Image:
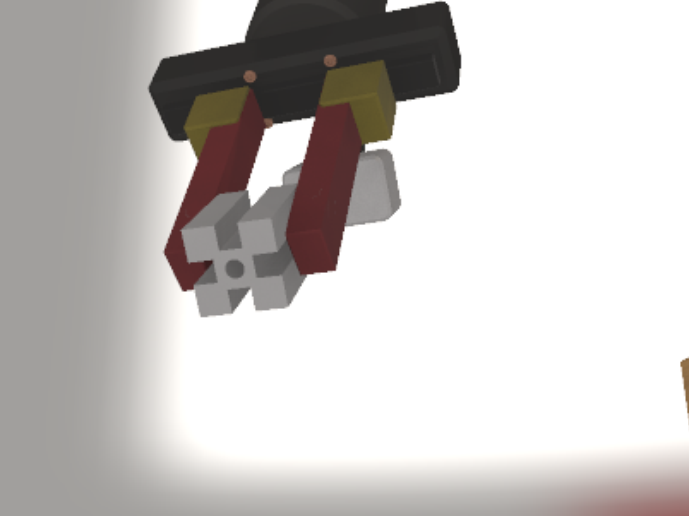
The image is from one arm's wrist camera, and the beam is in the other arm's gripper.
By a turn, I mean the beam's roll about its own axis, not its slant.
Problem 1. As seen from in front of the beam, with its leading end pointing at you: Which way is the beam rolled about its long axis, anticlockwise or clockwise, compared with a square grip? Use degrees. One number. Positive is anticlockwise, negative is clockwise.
-2
